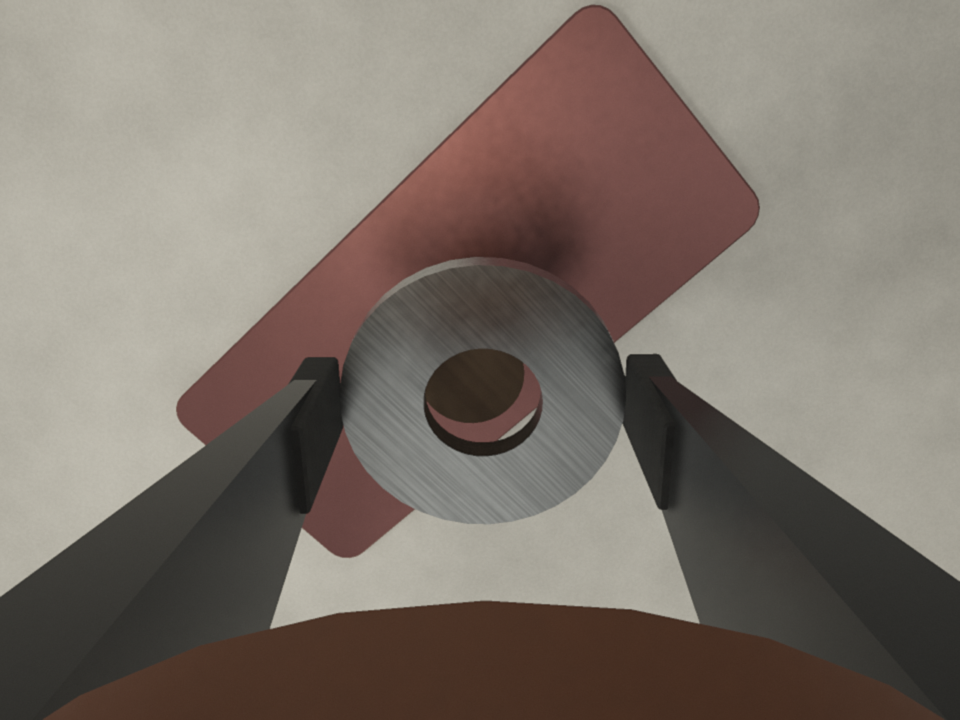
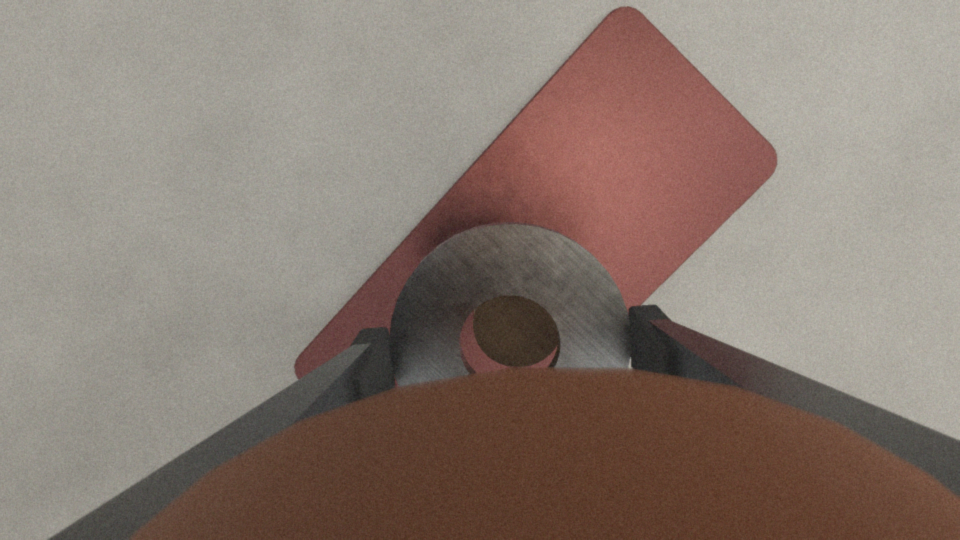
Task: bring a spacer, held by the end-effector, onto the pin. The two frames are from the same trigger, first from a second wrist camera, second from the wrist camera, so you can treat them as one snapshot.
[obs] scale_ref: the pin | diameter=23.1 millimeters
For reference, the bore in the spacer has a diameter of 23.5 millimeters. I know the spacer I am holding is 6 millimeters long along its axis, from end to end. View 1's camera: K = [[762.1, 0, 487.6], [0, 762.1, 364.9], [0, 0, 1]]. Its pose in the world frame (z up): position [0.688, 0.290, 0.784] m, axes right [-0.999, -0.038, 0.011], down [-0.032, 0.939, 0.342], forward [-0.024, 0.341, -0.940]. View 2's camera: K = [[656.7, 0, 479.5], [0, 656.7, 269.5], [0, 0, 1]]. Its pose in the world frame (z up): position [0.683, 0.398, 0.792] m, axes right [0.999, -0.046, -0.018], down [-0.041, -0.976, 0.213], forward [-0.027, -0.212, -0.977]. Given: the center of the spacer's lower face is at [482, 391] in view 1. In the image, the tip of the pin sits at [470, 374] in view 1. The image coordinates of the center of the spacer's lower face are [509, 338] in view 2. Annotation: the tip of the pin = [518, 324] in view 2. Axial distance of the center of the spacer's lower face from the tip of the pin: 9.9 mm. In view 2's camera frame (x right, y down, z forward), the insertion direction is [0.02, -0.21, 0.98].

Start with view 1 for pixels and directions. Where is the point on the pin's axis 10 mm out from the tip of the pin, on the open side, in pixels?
[470, 391]
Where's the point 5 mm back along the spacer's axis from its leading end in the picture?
[483, 401]
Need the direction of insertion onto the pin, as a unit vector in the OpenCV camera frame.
[-0.01, -0.34, 0.94]
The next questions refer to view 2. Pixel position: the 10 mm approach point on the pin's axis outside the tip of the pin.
[519, 337]
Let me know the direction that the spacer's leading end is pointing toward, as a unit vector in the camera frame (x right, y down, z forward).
[0.02, -0.16, 0.99]
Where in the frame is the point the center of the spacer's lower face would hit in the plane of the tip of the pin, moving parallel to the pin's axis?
[508, 325]
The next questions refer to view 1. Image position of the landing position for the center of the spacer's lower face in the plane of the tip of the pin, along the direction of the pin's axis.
[482, 374]
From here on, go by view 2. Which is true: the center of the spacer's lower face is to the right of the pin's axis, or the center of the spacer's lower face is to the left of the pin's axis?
left
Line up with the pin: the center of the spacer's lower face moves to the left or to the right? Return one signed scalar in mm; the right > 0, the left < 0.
+2.5
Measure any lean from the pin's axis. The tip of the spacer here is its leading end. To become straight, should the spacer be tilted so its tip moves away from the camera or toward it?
It should be tilted so its tip moves toward the camera.
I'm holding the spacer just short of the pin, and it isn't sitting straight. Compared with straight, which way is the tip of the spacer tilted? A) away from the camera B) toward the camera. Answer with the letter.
A
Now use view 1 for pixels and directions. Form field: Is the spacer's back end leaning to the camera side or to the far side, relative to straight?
The back end leans 3° to the far side.
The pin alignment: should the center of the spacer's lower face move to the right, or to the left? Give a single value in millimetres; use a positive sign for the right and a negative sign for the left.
-2.5
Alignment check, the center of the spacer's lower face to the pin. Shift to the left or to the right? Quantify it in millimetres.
left, 2.5 mm
